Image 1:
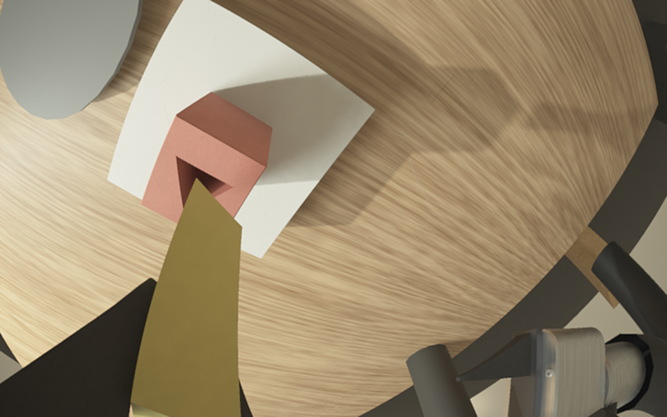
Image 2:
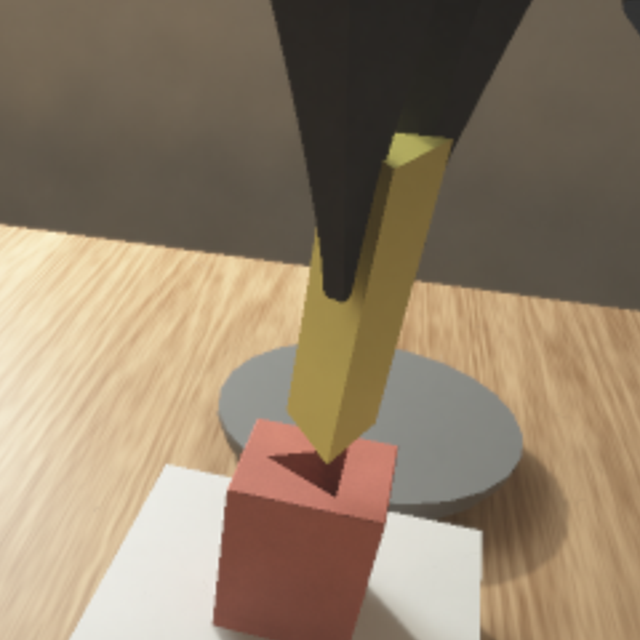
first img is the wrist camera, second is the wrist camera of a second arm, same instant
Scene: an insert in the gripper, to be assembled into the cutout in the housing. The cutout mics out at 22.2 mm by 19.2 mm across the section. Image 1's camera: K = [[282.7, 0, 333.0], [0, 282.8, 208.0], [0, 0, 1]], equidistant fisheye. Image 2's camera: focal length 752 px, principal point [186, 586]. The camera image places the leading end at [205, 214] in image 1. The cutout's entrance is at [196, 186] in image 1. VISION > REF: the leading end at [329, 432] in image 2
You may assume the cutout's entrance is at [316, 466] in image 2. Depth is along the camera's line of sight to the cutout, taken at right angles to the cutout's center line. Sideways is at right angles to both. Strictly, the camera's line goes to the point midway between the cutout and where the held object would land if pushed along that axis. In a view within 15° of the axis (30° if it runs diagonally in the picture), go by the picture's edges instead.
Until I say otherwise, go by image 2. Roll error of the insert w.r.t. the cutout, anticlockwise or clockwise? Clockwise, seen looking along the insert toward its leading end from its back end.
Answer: clockwise
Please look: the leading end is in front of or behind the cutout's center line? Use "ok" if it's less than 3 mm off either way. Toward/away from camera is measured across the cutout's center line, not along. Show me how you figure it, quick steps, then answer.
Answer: Image 2: leading end at [329, 432], cutout at [316, 466]
Image 1: leading end at [205, 214], cutout at [196, 186]
Let g be the gap along the axis, d the offset away from image 2's camera, and s the offset to the right in image 2
s ≈ 1.3 mm
In image 2 it looks 8.0 mm out along the axis: 0.83 g + 0.56 d = 8.0
In image 1 it looks 6.1 mm across the axis (right is positive): -1.0 d - 0.08 s = 6.1
Solving: g = 13.8 mm, d = -6.2 mm
Answer: in front
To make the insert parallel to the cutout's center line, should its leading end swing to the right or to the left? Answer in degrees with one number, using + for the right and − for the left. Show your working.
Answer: Leading end at [329, 432]
50 mm back along its center line: [380, 199]
If it were straight, that would be at [379, 194]
The difference has a component of 2.2 px to the right
At about 5.66 px/mm, that's 2.2 / 5.66 = 0.4 mm
Its back end leans asin(0.4 / 50) = 0° that way
Answer: 0
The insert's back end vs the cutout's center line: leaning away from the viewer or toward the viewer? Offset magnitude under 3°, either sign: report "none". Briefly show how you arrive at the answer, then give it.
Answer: If it were straight, the insert would be seen about 59° from end-on
It's seen about 55° from end-on
Its back end leans 59 - 55 = 4° toward the viewer, so its leading end points away from the viewer
Answer: toward
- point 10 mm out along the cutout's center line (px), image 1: [188, 201]
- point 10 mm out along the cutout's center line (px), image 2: [323, 431]
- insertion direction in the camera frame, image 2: [-0.05, 0.72, 0.70]
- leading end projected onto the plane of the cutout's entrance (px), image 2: [319, 482]
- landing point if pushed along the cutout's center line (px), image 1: [214, 191]
